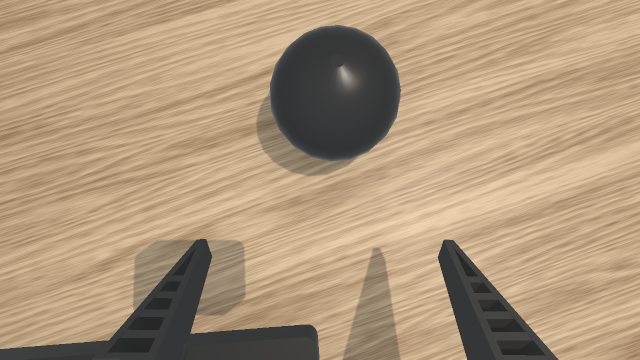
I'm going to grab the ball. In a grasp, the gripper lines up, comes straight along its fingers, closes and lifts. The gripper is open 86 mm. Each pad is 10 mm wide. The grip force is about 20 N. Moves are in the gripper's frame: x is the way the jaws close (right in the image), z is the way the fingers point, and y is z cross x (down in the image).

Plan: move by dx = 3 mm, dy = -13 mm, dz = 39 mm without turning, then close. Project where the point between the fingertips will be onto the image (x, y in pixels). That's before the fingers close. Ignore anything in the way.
(332, 159)

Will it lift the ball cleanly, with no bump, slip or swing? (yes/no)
no

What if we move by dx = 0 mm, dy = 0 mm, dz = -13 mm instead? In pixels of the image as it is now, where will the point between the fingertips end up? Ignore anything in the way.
(324, 279)

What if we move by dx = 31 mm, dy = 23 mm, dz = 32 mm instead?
(387, 226)

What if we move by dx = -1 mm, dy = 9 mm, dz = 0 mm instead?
(322, 263)

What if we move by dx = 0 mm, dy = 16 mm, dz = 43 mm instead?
(324, 202)
